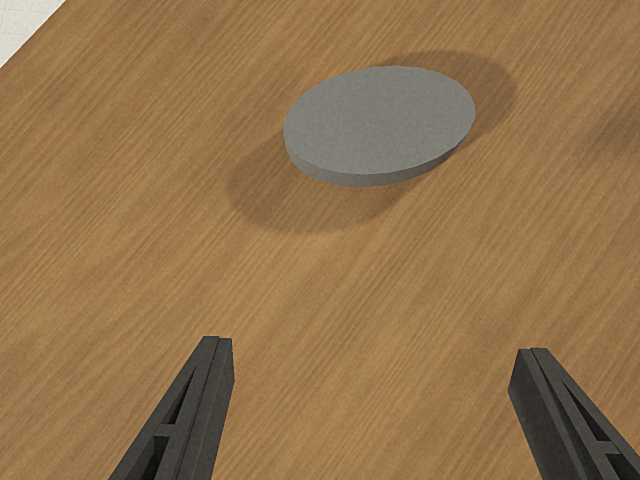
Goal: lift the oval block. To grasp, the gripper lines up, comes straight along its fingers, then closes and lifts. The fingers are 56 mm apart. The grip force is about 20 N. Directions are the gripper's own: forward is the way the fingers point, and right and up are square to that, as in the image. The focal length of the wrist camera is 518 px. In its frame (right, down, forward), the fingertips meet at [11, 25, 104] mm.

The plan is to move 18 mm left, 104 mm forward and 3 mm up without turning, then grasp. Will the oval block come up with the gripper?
No.

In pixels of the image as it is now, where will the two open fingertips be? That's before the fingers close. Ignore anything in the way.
[232, 164] and [381, 169]

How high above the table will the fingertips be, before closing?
8 mm
